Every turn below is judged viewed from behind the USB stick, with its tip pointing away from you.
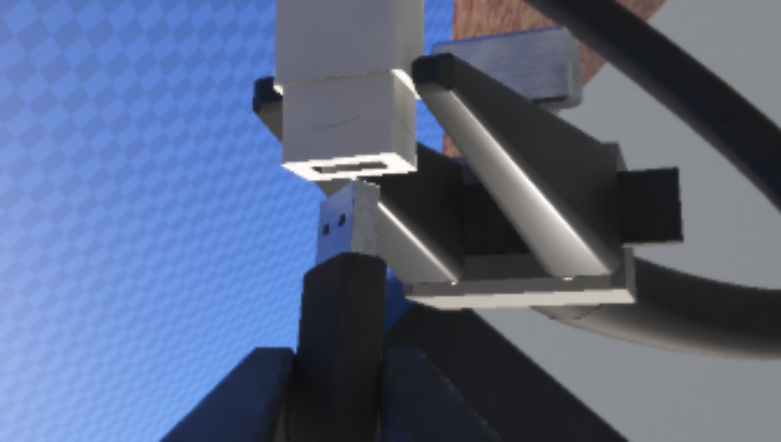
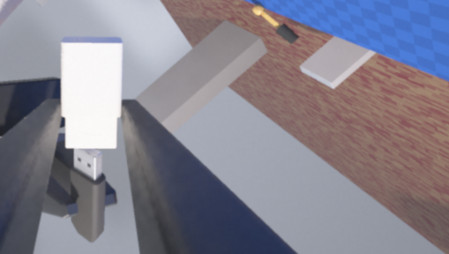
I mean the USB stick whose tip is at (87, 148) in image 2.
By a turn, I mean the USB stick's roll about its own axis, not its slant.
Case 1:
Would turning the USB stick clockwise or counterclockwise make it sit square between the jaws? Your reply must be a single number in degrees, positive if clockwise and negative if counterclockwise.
-28
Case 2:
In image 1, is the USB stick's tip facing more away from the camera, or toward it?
away
